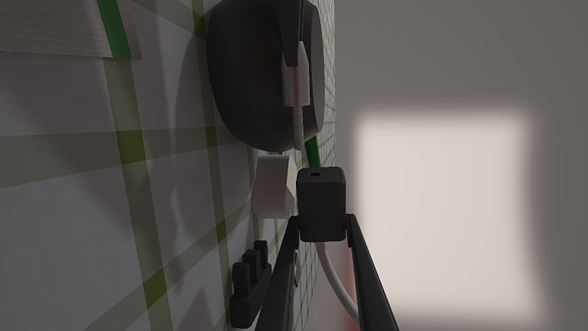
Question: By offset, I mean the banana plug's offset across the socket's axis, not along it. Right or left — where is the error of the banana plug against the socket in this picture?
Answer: Left

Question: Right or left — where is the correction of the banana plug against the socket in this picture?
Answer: Right

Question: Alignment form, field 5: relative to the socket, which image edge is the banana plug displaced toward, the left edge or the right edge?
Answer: Left edge
